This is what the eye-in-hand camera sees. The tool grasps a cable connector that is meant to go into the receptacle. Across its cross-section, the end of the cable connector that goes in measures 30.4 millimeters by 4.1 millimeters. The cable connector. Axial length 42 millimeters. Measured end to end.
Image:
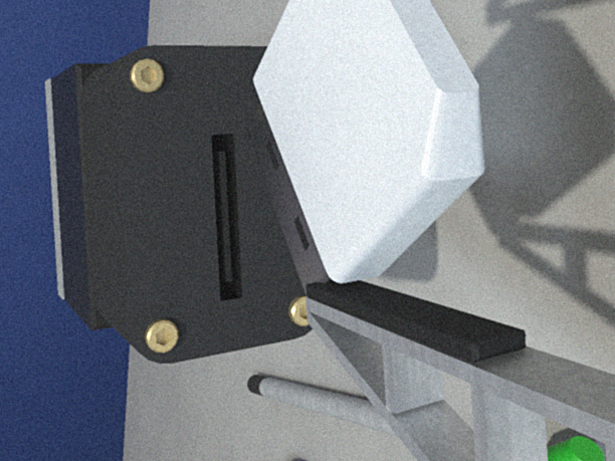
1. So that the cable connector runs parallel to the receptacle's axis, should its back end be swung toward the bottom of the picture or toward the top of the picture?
down
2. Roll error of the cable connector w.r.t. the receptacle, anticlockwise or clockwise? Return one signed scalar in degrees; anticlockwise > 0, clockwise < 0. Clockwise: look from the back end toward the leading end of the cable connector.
1
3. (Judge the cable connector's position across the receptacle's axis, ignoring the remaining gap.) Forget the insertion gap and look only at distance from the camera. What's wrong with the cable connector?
Too close to the camera.
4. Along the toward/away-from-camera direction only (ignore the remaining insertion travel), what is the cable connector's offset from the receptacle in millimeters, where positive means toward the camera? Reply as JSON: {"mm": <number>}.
{"mm": 0.9}
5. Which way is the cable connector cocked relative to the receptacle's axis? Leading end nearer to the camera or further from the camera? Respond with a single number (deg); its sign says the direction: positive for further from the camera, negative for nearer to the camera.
11
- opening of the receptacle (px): [227, 217]
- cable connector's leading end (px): [286, 210]
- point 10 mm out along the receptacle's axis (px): [248, 222]
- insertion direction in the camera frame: [-0.44, -0.01, 0.90]
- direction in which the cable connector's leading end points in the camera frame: [-0.33, 0.56, 0.76]
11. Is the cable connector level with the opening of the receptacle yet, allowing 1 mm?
no
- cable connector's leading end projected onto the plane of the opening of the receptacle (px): [226, 199]
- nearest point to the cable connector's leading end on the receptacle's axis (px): [287, 230]
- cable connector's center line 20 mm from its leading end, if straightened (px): [357, 221]
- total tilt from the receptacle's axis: 35°
